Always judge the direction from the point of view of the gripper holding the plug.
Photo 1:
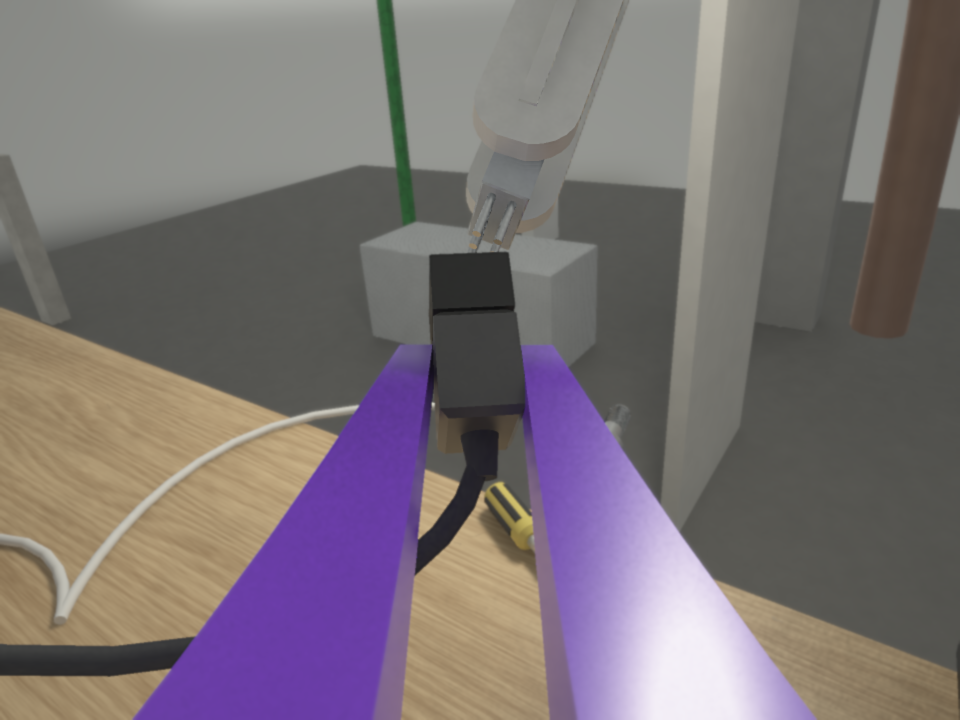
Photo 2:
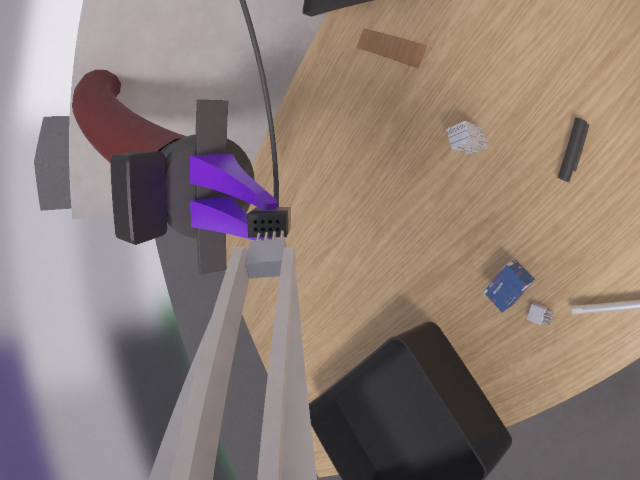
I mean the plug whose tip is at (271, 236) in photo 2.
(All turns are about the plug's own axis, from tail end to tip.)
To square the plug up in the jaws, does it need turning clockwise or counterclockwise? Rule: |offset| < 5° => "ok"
clockwise
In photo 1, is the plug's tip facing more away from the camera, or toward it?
toward
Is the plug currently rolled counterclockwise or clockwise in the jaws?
counterclockwise
